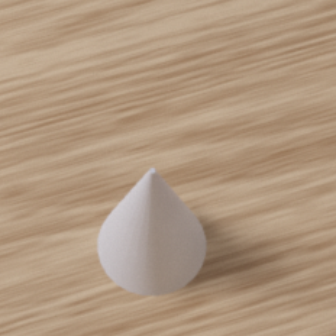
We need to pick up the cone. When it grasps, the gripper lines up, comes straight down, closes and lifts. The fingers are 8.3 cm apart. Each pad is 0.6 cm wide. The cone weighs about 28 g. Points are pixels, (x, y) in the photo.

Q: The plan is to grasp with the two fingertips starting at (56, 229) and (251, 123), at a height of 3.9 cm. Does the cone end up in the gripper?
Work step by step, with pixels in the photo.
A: Way in: clear.
The fingers overlap it by 1.1 cm from their tips.
They only catch its edge, so the first finger pushes it aside.
Answer: No
